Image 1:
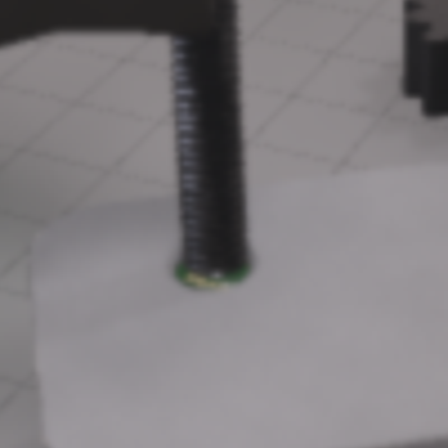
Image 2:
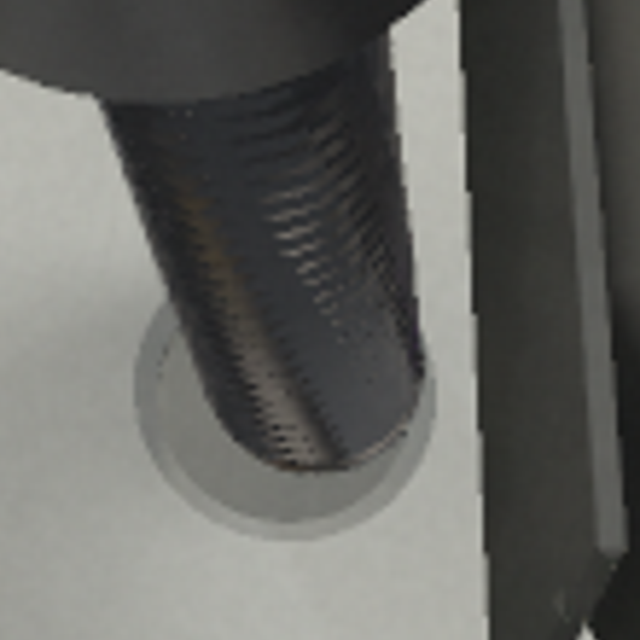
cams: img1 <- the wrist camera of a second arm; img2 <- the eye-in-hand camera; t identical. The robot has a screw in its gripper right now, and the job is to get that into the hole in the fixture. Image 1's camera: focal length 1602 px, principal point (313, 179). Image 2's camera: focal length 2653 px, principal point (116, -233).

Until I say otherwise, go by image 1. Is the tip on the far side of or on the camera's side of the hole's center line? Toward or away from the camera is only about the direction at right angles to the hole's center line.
Camera's side
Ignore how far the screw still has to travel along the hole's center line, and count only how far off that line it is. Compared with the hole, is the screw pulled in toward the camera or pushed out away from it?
Pulled in
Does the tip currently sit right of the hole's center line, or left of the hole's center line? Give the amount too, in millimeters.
0.6 mm right
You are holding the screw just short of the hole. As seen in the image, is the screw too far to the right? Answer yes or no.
Yes
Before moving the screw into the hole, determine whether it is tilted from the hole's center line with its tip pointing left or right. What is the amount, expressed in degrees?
1° left
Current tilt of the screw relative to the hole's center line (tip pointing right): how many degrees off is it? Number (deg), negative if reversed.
-1
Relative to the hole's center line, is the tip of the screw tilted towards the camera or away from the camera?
Towards
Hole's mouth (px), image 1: (211, 262)
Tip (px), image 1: (216, 263)
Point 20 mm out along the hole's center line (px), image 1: (204, 146)
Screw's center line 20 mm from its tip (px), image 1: (209, 137)
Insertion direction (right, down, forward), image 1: [0.02, 0.84, 0.54]
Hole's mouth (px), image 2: (284, 388)
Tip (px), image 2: (314, 367)
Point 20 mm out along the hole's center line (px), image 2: (314, 234)
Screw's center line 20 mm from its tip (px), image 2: (276, 211)
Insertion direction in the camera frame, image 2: [0.00, 0.49, 0.87]
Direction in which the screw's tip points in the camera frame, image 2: [0.13, 0.49, 0.86]
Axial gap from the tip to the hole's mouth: 0.8 mm
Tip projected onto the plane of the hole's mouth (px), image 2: (312, 372)
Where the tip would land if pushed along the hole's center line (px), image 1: (216, 267)
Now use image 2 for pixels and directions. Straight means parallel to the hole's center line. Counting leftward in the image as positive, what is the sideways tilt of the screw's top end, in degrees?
8°
